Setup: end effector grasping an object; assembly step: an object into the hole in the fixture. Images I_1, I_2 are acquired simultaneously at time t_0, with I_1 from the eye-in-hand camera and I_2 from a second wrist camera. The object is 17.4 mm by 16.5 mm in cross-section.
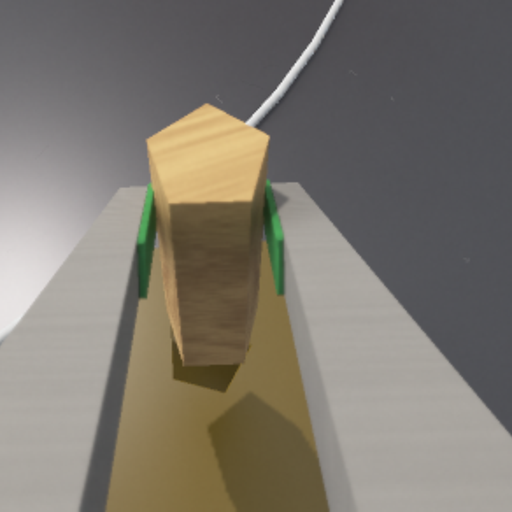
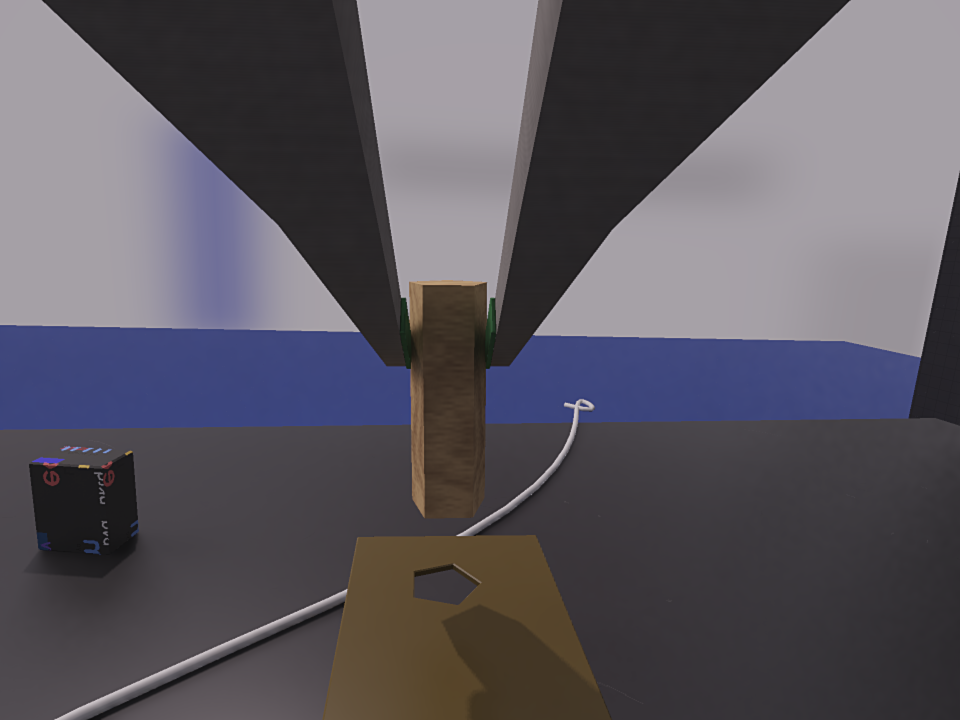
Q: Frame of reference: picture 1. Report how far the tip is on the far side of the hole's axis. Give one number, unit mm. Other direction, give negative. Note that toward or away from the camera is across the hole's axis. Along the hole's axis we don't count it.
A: -5

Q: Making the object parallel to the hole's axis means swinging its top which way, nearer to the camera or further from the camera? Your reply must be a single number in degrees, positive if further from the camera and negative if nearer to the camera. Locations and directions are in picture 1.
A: 0

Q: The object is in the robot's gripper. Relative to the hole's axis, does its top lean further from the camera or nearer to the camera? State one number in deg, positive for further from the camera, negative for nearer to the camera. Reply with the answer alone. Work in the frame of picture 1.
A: 0

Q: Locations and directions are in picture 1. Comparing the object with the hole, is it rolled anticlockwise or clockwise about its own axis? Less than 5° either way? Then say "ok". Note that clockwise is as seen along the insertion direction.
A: Anticlockwise

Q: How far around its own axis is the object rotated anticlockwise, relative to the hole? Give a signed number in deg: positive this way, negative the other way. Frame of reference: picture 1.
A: 15

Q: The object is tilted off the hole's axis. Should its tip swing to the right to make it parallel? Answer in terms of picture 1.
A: No

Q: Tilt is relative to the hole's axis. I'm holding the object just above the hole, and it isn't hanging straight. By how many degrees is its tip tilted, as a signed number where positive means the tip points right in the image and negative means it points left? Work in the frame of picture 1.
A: 2°

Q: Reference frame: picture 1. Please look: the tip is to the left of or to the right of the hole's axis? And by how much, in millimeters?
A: Right, 1 mm
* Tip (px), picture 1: (212, 322)
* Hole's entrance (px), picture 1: (207, 348)
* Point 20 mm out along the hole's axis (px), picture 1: (210, 305)
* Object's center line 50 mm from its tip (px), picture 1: (208, 161)
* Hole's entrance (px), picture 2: (444, 583)
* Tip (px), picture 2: (448, 503)
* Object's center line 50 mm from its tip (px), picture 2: (448, 290)
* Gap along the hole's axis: 24 mm
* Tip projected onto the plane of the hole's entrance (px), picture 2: (444, 595)
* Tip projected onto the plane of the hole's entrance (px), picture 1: (209, 374)

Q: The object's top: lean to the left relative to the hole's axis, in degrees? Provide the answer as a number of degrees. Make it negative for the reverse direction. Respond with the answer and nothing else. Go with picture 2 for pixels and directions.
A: 2

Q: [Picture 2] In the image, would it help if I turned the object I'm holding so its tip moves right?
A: No
